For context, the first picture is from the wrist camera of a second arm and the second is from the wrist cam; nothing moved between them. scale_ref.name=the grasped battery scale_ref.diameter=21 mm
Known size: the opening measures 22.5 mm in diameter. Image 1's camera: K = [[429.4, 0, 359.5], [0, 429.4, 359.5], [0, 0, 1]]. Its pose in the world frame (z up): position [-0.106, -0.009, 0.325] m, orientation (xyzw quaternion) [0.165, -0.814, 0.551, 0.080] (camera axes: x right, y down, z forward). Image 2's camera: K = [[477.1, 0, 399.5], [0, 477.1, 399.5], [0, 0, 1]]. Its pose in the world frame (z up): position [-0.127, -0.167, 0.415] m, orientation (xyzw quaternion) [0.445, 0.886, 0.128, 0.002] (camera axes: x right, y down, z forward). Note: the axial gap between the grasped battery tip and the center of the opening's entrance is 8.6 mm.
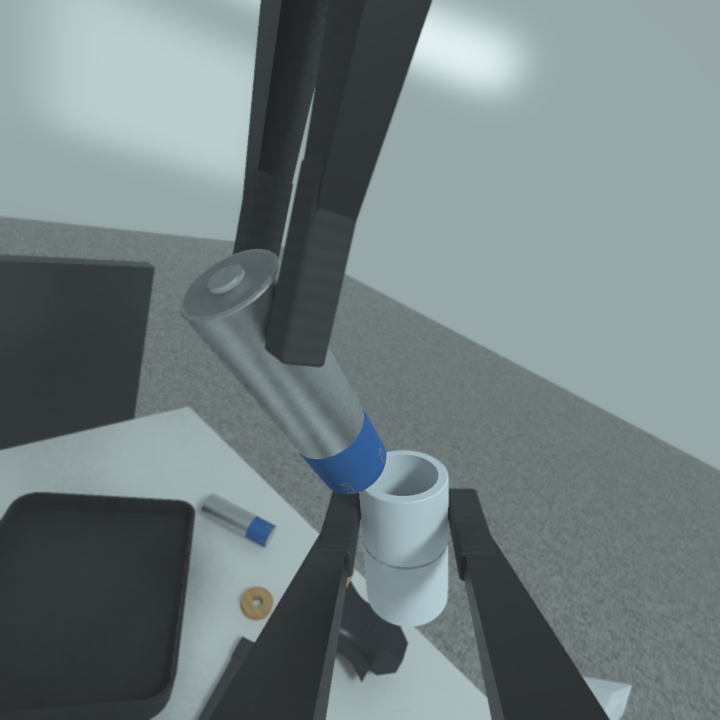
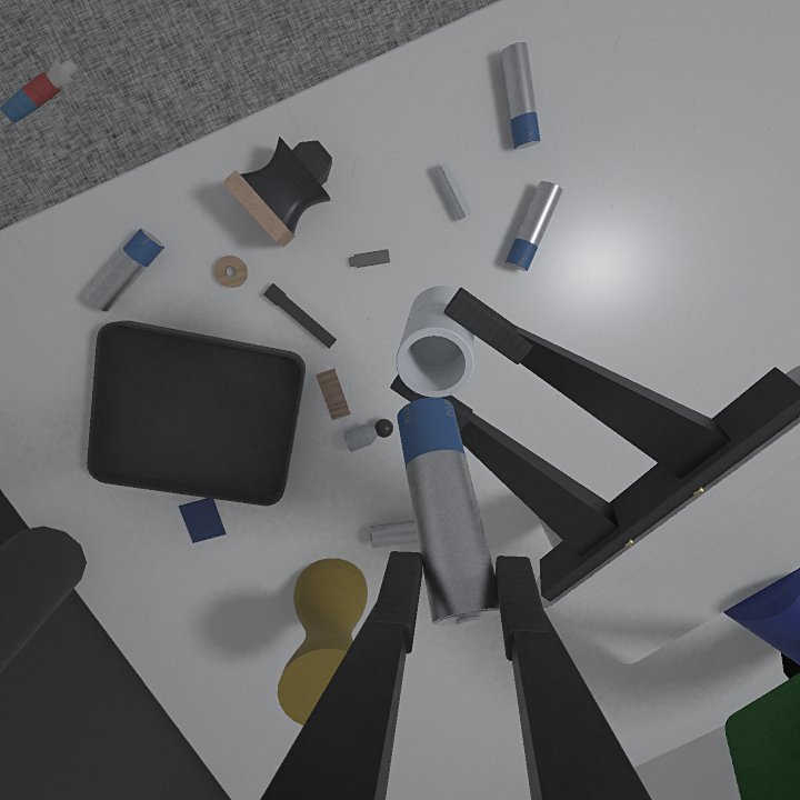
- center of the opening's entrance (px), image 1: (402,473)
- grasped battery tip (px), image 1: (353,461)
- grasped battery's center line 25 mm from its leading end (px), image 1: (320,415)
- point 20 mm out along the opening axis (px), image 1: (400,417)
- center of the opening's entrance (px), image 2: (434,364)
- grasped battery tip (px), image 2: (425,412)
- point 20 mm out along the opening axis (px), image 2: (430,391)
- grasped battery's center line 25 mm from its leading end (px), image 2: (438,475)
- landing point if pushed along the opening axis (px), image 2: (426,400)
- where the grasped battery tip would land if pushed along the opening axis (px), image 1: (355,485)
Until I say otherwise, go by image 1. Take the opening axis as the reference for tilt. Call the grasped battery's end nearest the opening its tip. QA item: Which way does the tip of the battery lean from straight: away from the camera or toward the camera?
The tip leans 27° away from the camera.
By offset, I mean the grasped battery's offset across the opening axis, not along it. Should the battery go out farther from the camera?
Yes
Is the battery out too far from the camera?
No
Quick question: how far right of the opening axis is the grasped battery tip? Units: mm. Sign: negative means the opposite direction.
-15.0
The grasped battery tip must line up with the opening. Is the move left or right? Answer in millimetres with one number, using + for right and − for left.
15.0
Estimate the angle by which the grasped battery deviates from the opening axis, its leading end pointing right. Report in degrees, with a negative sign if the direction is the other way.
16
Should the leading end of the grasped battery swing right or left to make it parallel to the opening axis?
left
